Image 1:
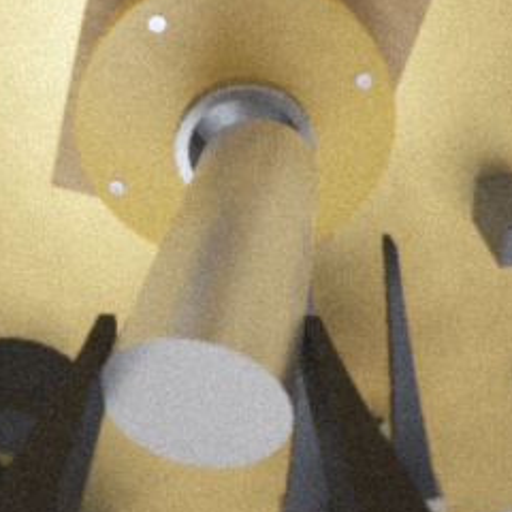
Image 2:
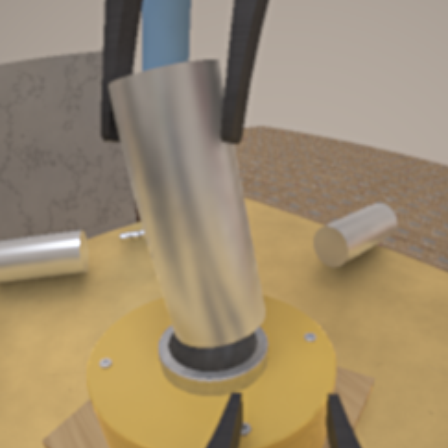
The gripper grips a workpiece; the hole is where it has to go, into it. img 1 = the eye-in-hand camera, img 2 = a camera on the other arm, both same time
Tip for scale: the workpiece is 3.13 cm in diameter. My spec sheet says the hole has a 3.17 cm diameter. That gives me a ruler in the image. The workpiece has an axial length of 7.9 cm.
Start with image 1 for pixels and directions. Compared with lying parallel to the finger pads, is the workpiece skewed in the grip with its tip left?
no

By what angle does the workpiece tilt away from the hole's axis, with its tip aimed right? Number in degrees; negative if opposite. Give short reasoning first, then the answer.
Tip at (259, 173)
50 mm back along its center line: (226, 295)
If it were straight, that would be at (275, 300)
The difference has a component of 48.1 px left
At about 5.21 px/mm, that's 48.1 / 5.21 = 9.2 mm
Its rear end leans asin(9.2 / 50) = 11° that way, so its tip points right
So: 11

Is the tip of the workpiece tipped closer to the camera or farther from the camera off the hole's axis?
farther

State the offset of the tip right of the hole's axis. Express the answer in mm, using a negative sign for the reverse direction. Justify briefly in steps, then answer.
Tip at (259, 173), hole at (245, 152)
Gap along the axis ≈ 10.6 mm
Pushed straight in, it lands at (257, 154)
Its miss has a component of 11.5 px right
Scale that way ≈ 3.65 px/mm
Offset = 11.5 / 3.65 = 3.2 mm
So: 3.2
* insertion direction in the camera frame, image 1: [0.02, -0.45, 0.89]
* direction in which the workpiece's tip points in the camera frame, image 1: [0.21, -0.44, 0.88]
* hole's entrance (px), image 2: (212, 341)
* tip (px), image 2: (219, 319)
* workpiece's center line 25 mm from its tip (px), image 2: (202, 250)
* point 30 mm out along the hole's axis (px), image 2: (207, 265)
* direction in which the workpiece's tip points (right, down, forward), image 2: [0.15, 0.88, 0.45]
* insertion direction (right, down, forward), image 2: [-0.03, 0.87, 0.50]
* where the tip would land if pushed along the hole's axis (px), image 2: (221, 344)

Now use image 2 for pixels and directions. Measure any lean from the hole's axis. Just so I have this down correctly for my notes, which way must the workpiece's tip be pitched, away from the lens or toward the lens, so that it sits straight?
Away

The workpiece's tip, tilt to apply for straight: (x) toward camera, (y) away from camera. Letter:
y
